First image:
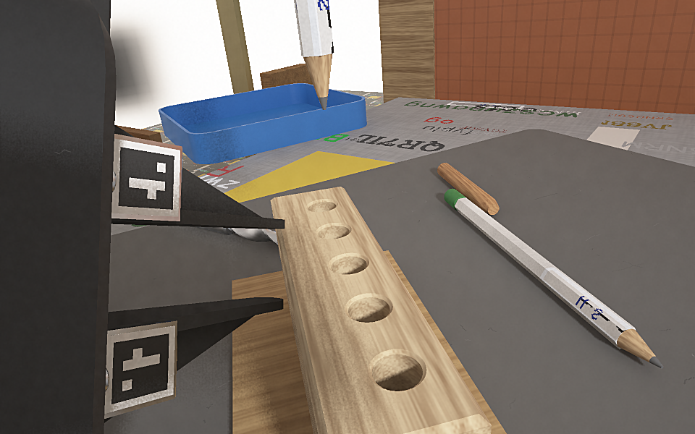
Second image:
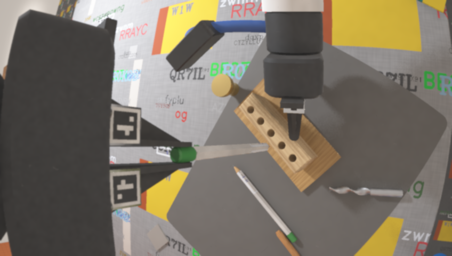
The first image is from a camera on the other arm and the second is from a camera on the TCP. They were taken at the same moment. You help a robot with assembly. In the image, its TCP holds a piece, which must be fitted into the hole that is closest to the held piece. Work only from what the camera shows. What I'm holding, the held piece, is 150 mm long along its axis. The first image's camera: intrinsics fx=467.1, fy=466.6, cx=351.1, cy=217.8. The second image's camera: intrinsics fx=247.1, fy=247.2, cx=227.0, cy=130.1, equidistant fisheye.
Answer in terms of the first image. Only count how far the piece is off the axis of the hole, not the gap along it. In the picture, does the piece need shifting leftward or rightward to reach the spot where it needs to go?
It needs shifting leftward.
